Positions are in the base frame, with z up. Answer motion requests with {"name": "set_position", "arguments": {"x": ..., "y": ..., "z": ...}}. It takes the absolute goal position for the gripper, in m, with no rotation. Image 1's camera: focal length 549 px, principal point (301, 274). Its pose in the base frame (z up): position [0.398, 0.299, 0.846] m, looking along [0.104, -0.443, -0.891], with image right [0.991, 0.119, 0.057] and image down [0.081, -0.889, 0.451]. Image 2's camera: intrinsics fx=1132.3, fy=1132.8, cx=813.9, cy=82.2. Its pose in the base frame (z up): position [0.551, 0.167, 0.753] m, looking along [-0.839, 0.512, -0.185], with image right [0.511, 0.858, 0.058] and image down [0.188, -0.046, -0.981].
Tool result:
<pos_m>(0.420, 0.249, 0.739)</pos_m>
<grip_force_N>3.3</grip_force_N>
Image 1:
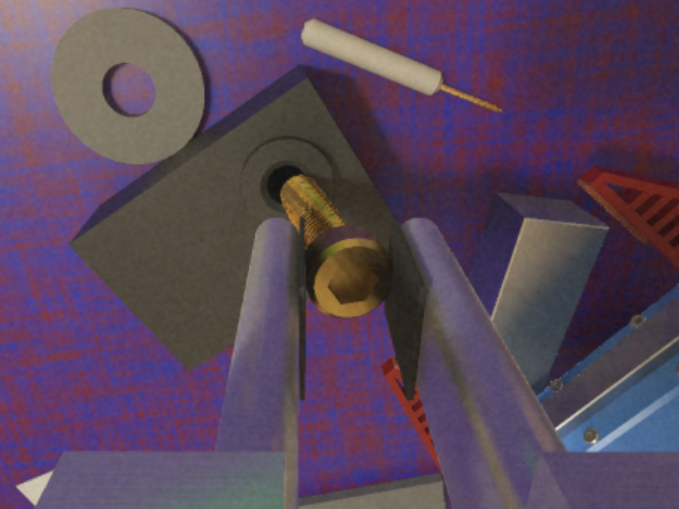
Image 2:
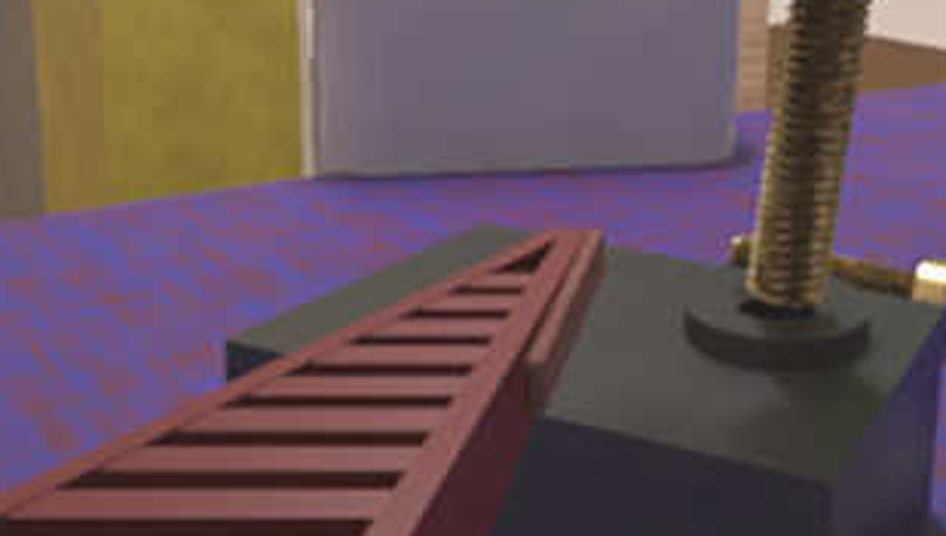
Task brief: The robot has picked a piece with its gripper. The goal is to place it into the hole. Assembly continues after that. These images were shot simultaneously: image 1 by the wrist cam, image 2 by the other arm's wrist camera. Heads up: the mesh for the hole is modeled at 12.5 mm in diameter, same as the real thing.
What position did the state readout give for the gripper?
(0.420, 0.249, 0.739)

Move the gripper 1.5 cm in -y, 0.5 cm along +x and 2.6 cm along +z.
{"name": "set_position", "arguments": {"x": 0.425, "y": 0.234, "z": 0.765}}
